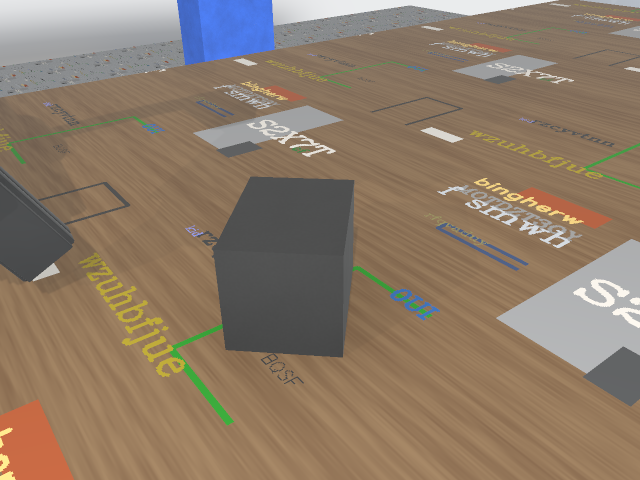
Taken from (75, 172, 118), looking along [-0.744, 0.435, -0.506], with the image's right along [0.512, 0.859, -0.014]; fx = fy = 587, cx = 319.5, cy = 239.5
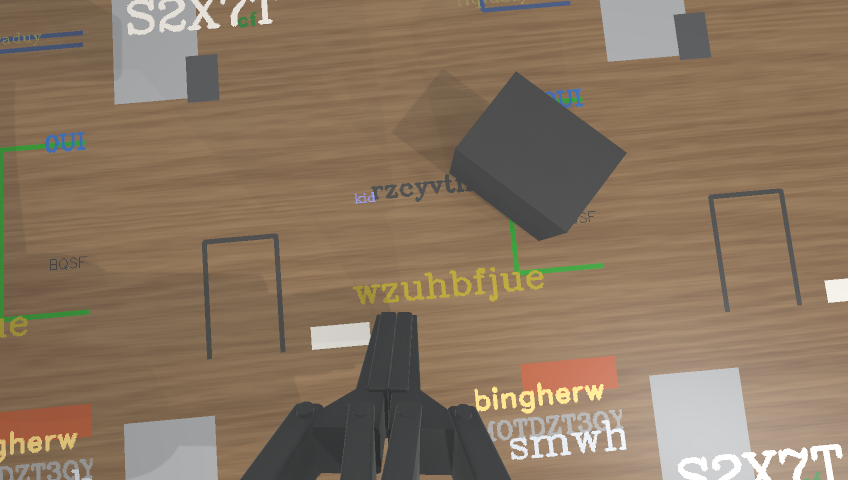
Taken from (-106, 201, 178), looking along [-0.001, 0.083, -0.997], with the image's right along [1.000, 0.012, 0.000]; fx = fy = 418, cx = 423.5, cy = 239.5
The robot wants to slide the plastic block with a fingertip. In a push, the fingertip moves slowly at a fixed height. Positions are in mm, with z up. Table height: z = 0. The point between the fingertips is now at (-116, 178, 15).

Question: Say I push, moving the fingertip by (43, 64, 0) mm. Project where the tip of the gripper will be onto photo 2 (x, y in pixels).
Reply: (507, 170)

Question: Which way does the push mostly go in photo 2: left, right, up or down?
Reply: up

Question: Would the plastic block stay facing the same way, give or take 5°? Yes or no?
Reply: No
